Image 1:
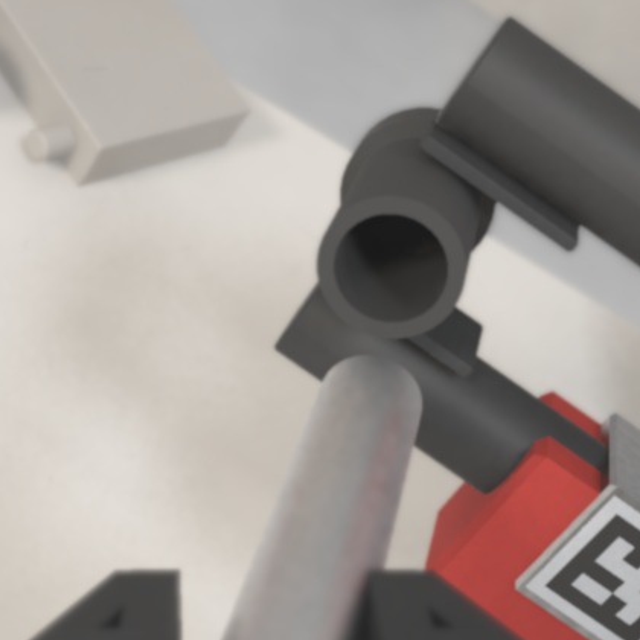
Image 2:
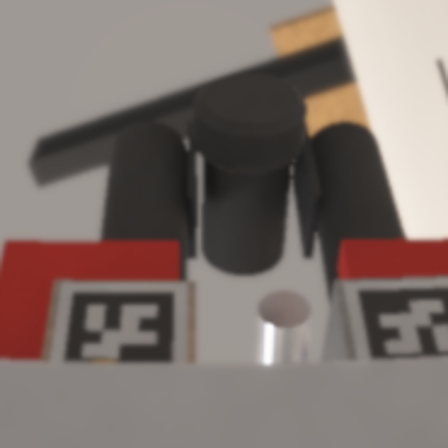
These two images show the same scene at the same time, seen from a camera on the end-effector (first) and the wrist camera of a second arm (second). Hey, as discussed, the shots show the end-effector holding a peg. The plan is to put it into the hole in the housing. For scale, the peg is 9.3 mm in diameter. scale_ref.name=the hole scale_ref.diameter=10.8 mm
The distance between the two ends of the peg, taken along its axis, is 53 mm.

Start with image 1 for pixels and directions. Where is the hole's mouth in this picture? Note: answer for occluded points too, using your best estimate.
(390, 269)

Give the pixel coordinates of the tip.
(370, 401)

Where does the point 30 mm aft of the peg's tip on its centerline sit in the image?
(306, 604)

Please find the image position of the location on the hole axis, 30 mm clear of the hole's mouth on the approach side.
(336, 410)

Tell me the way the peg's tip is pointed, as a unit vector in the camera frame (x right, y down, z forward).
[0.23, -0.49, 0.84]

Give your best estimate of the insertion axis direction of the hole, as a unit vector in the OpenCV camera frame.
[0.23, -0.45, 0.86]

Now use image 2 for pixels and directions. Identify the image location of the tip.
(284, 309)

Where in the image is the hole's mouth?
(242, 247)

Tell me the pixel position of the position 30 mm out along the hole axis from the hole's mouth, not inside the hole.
(236, 361)

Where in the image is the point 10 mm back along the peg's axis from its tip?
(282, 347)

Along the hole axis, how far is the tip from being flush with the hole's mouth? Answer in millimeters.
10 mm

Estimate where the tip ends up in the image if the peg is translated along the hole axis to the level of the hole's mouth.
(289, 265)

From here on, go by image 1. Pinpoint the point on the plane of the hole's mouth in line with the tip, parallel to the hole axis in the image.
(385, 354)

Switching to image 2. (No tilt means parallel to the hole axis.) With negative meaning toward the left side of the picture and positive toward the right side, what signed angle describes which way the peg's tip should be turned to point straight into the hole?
+2°

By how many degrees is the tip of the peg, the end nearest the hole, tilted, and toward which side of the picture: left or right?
2° to the left

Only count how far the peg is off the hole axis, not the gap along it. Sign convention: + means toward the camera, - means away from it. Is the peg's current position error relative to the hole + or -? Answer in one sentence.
The error is +.

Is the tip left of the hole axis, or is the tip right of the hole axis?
Right

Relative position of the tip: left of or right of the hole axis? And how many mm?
Right, 8 mm
